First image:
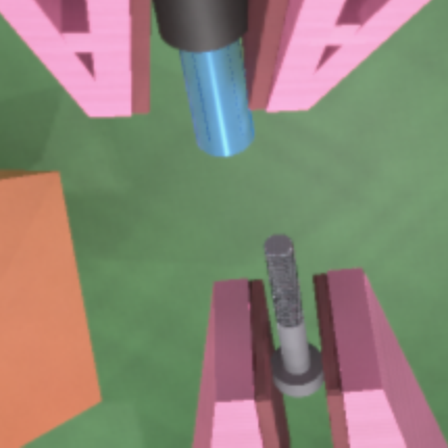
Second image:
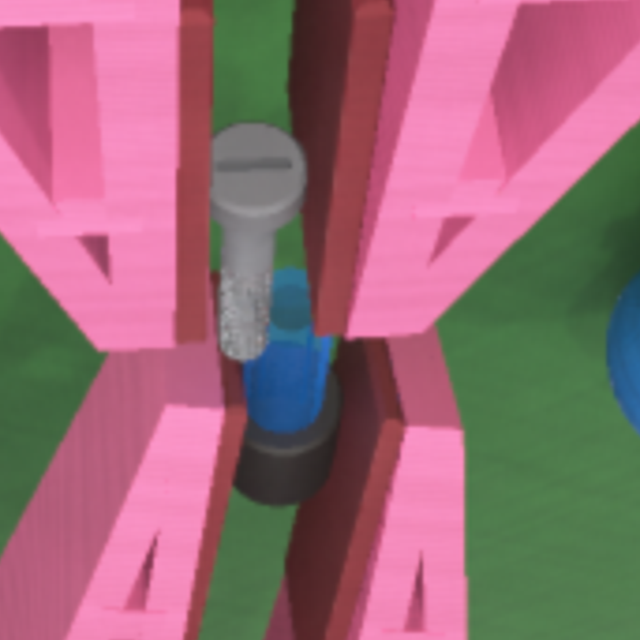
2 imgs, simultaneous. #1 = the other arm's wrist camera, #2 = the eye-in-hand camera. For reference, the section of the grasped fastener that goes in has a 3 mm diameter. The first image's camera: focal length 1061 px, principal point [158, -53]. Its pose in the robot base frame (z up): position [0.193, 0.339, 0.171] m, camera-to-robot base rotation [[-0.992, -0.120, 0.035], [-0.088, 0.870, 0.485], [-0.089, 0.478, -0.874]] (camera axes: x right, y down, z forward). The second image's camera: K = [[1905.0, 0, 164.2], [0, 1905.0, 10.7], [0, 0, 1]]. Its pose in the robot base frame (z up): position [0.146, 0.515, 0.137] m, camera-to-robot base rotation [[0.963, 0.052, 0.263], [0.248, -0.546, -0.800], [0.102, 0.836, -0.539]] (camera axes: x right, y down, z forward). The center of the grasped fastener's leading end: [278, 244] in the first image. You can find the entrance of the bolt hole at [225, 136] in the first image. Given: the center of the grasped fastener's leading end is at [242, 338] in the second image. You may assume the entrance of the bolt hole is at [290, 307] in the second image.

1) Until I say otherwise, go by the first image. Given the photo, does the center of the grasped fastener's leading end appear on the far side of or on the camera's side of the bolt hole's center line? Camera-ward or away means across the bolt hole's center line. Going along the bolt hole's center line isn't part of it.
Camera's side
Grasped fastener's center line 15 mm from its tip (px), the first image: [294, 344]
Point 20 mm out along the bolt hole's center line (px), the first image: [250, 274]
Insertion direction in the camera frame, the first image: [-0.17, -0.85, -0.50]
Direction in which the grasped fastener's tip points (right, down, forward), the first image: [-0.17, -0.85, -0.50]
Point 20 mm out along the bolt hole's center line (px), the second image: [307, 147]
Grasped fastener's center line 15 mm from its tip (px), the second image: [250, 214]
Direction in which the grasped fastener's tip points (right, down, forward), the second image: [0.01, 0.58, 0.81]
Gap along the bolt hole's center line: 9.0 mm
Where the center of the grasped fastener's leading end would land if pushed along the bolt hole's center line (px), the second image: [239, 401]
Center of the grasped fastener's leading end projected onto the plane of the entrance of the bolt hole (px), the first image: [267, 176]
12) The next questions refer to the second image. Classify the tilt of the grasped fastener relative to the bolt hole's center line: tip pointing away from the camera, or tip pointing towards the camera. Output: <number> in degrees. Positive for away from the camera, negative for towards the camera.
0.0
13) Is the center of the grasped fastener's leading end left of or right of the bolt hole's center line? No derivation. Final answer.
Left
